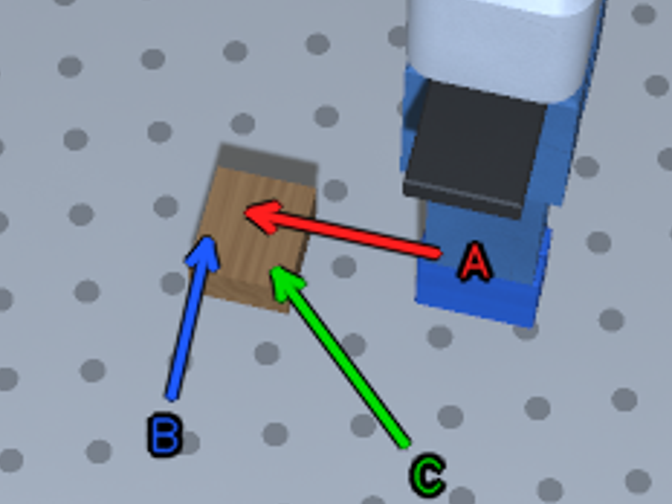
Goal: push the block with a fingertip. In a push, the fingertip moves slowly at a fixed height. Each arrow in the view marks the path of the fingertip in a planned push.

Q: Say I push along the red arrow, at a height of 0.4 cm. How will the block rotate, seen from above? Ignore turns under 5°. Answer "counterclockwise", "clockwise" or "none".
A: counterclockwise
